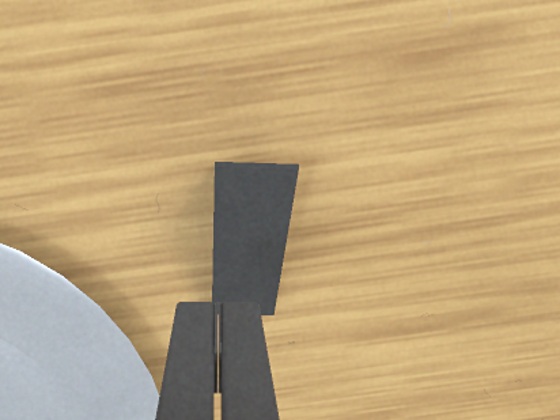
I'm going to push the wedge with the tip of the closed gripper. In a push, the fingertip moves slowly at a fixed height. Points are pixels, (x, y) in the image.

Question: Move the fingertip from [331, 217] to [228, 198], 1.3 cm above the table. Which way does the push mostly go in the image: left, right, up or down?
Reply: left

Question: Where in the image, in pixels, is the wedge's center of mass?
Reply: [248, 224]

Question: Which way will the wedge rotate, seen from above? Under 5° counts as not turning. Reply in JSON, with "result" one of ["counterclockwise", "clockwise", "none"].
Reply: {"result": "counterclockwise"}
